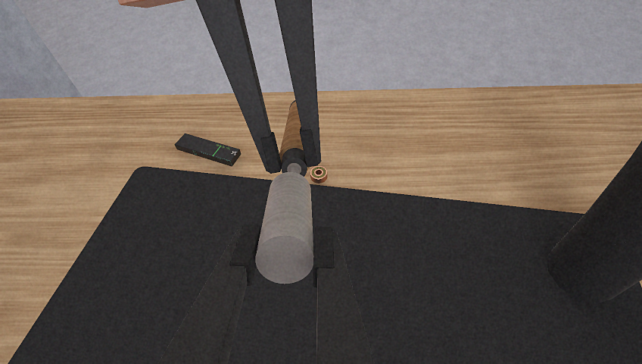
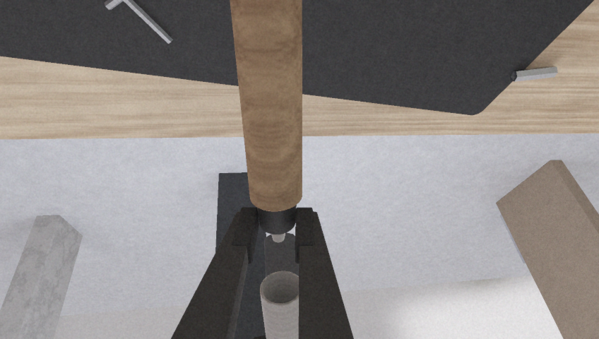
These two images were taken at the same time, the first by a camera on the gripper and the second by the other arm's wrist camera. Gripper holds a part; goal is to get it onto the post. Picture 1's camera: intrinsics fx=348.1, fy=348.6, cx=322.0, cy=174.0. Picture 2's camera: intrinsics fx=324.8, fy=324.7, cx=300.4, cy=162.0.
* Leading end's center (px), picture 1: (290, 190)
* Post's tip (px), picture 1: (293, 176)
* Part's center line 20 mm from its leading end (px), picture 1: (288, 213)
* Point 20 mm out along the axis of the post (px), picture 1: (291, 195)
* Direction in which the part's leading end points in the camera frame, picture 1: [-0.05, -0.39, 0.92]
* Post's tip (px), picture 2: (278, 238)
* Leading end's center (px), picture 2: (281, 287)
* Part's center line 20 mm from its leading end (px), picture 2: (284, 319)
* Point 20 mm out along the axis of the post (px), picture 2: (280, 274)
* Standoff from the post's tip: 22.8 mm
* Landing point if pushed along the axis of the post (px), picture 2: (279, 245)
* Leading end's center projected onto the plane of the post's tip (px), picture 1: (292, 168)

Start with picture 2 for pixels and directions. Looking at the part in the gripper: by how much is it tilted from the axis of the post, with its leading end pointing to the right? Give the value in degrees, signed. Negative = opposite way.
-2

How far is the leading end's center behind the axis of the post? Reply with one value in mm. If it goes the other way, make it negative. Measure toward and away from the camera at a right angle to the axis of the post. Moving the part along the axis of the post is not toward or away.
-3.8

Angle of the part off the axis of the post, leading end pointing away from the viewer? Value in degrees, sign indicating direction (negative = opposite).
2

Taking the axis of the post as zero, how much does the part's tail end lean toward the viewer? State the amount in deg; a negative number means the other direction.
2
